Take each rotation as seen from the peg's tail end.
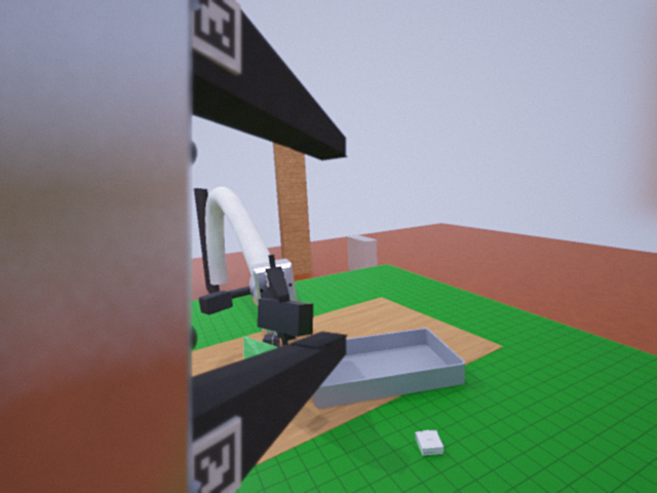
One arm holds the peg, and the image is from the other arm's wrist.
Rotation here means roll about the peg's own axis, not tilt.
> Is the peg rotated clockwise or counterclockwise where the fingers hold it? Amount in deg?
14 deg counterclockwise
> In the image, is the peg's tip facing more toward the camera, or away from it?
toward
